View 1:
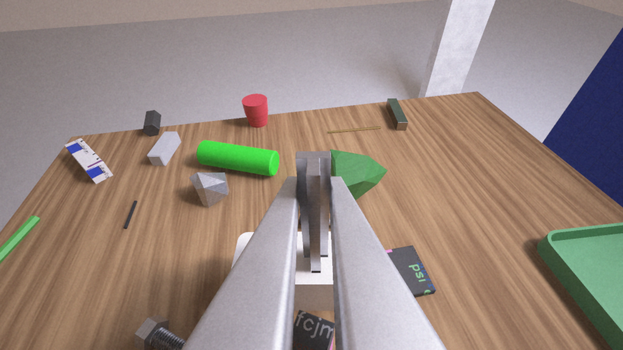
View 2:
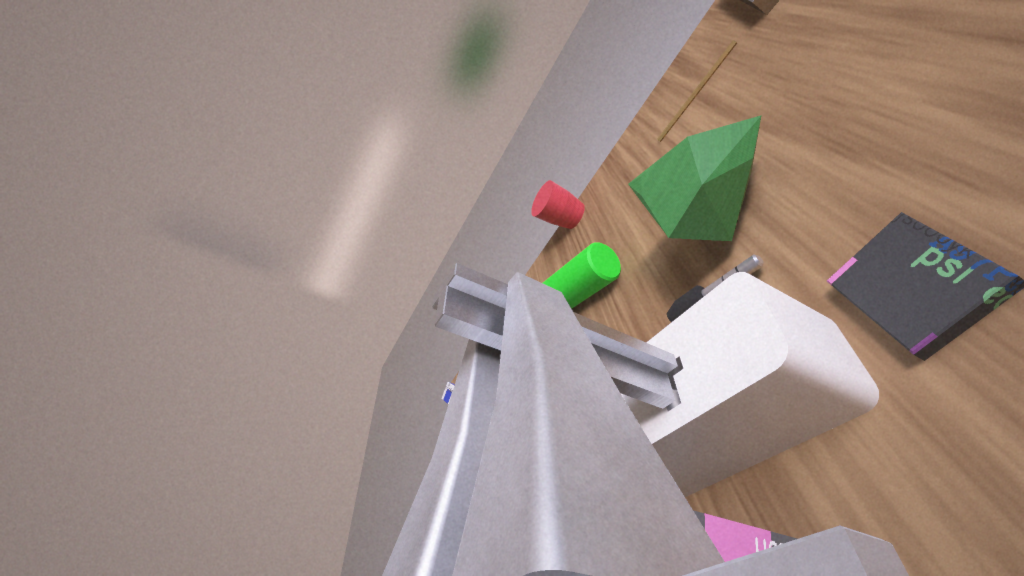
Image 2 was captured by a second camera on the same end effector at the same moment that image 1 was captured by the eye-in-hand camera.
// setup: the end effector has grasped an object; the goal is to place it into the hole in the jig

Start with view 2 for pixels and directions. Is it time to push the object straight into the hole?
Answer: Yes. It's lined up and straight, so slide it straight in.
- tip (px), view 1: [315, 259]
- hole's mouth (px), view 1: [315, 261]
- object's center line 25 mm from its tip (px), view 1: [315, 238]
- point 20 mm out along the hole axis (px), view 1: [315, 244]
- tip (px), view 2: [664, 384]
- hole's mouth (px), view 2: [668, 386]
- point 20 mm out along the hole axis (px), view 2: [625, 369]
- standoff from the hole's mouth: 2.1 mm
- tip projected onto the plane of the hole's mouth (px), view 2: [668, 386]
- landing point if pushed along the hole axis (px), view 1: [315, 261]

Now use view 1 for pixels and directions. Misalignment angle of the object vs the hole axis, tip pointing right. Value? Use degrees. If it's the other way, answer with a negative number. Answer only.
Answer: 0
